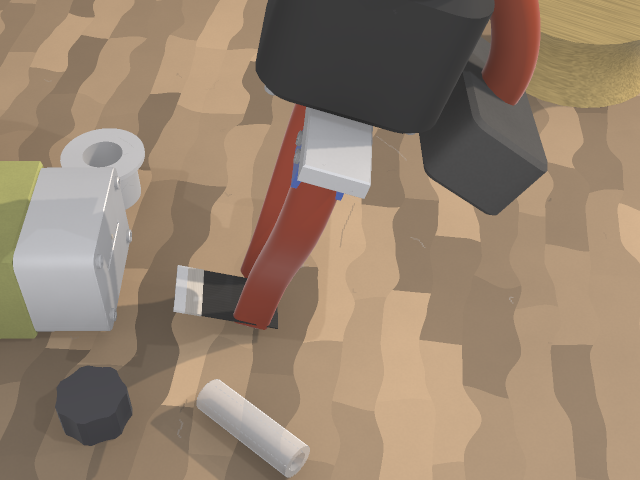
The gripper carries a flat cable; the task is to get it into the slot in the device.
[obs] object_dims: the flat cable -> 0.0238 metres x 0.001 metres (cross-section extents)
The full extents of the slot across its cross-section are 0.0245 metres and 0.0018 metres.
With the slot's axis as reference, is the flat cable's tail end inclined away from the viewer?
Yes
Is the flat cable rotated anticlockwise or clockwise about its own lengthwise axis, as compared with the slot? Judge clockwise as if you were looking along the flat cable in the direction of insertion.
Clockwise
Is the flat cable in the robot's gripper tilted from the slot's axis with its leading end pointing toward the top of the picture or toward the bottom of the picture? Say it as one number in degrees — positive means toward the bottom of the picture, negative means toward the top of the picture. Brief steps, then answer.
Leading end at (175, 287)
20 mm back along its center line: (229, 297)
If it were straight, that would be at (230, 287)
The difference has a component of 10.3 px toward the bottom of the picture
At about 2.73 px/mm, that's 10.3 / 2.73 = 3.8 mm
Its tail end leans asin(3.8 / 20) = 11° that way, so its leading end points toward the top of the picture
Answer: -11
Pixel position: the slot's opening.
(113, 244)
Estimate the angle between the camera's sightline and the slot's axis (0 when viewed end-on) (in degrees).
77
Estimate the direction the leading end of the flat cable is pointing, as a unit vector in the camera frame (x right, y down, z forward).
[-0.96, -0.18, -0.22]
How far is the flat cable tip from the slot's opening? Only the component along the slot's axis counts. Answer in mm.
23.8 mm
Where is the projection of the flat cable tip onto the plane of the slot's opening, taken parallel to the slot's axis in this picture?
(110, 288)
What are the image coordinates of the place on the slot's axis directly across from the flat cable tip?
(177, 243)
